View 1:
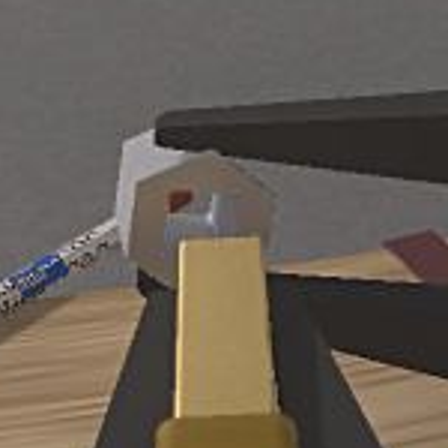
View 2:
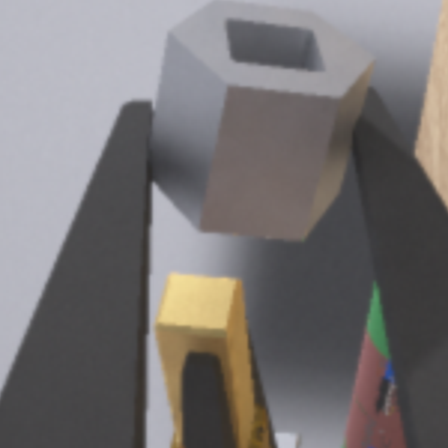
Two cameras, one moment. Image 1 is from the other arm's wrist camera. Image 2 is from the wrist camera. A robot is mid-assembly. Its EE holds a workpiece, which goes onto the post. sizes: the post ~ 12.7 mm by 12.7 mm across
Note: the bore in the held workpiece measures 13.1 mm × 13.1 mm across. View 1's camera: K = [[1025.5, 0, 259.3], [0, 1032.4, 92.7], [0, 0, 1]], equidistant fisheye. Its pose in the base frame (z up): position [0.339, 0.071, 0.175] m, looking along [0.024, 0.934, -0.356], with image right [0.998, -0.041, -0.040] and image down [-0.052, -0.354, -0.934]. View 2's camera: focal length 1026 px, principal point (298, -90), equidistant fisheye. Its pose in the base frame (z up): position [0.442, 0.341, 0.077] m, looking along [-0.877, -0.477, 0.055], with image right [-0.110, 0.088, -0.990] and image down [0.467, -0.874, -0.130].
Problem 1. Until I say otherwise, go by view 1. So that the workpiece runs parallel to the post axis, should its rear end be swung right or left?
right
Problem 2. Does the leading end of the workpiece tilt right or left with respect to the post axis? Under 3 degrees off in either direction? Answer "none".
right
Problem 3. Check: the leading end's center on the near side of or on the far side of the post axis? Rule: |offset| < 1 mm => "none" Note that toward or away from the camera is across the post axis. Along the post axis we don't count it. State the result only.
far side
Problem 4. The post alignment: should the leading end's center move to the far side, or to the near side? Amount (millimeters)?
near side, 8 mm
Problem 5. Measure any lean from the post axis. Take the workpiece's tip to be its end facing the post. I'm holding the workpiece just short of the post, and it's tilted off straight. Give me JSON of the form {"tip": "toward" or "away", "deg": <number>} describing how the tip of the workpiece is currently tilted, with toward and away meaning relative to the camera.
{"tip": "toward", "deg": 13}
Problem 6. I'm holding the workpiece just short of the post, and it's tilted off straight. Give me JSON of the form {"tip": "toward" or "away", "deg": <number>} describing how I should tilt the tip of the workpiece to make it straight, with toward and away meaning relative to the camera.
{"tip": "away", "deg": 13}
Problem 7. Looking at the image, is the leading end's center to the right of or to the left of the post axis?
left
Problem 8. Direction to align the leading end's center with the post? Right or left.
right
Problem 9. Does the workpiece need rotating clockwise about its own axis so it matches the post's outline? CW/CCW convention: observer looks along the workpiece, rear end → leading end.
yes
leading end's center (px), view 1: (201, 227)
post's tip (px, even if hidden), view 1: (223, 267)
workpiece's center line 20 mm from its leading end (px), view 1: (184, 189)
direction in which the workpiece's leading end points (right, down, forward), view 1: [0.21, 0.24, -0.95]
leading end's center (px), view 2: (242, 185)
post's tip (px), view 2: (197, 301)
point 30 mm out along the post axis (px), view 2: (179, 166)
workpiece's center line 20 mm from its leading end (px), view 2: (268, 69)
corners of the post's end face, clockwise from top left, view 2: (172, 274), (236, 279), (225, 329), (158, 322)
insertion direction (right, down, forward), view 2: [0.03, 0.88, 0.47]
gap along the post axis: 23 mm
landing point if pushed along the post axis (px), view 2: (251, 286)
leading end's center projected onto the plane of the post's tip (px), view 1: (200, 309)
